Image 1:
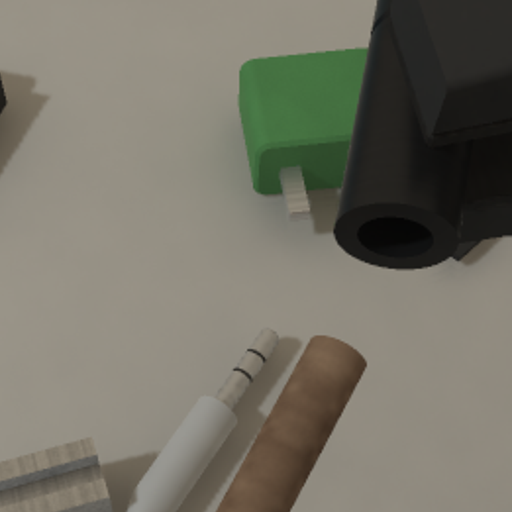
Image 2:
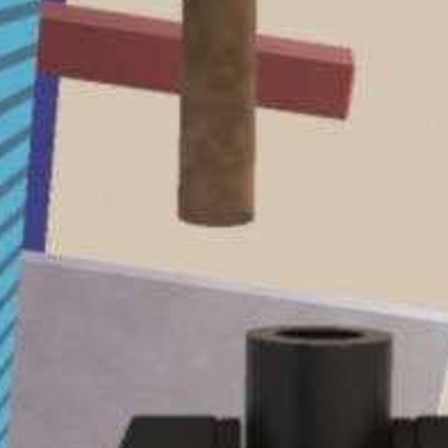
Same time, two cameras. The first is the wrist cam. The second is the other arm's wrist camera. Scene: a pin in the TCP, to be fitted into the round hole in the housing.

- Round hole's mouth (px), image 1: (395, 238)
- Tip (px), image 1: (338, 353)
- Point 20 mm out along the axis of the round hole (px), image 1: (372, 375)
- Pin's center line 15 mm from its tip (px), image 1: (289, 443)
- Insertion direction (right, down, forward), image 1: [0.21, -0.93, 0.31]
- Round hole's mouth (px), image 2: (319, 334)
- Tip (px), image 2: (216, 217)
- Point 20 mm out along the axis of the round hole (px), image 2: (323, 150)
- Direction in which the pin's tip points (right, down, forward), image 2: [0.00, 0.98, -0.21]
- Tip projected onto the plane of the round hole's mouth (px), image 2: (214, 327)
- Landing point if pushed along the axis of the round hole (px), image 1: (352, 275)
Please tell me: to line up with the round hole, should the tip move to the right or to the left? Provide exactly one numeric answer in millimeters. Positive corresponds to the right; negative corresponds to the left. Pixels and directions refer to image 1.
5
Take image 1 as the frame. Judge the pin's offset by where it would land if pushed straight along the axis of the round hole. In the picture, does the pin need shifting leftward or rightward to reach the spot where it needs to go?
It needs shifting rightward.
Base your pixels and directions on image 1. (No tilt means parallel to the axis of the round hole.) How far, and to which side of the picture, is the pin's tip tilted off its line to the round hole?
17° to the right
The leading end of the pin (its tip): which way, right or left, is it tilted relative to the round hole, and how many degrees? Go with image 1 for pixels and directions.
Right, 17°
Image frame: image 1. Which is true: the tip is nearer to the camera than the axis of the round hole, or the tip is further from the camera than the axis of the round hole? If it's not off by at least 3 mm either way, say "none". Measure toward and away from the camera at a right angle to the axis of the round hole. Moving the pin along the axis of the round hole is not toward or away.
Further
